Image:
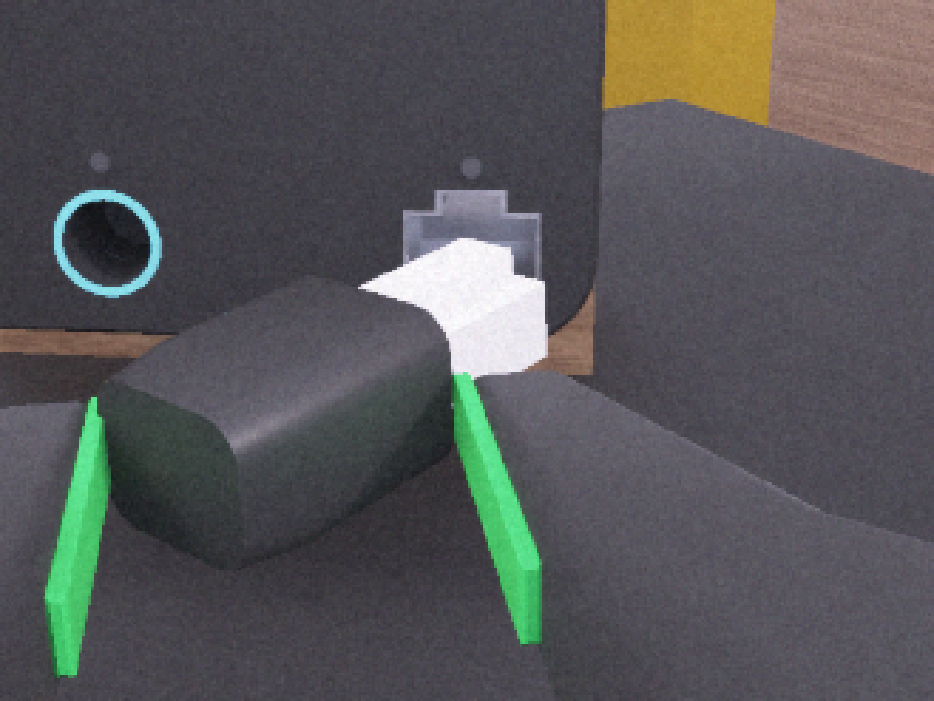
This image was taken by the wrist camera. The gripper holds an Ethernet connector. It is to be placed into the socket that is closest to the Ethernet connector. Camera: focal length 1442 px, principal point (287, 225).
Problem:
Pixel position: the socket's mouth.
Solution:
(471, 252)
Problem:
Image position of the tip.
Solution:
(490, 303)
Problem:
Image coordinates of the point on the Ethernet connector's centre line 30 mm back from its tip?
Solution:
(236, 438)
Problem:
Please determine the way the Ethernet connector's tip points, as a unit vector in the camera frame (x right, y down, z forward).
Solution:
[0.70, -0.29, 0.66]
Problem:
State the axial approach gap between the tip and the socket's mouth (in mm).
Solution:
18.7 mm
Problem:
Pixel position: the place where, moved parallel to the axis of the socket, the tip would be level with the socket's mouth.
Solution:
(499, 235)
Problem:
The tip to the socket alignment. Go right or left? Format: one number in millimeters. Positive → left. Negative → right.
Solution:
2.4
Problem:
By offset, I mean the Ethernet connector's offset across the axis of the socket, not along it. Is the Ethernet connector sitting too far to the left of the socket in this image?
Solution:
No
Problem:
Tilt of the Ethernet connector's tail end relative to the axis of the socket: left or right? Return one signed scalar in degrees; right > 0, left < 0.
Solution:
-33
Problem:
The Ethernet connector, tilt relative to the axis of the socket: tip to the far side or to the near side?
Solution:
Near side
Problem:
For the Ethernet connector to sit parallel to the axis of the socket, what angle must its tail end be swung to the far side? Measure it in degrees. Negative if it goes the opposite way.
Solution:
-9
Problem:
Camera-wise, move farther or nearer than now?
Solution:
Farther
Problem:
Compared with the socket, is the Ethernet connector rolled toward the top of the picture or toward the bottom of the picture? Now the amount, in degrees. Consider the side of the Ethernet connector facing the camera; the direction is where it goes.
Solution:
Up, 1°
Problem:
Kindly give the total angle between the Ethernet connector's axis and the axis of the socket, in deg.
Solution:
34°
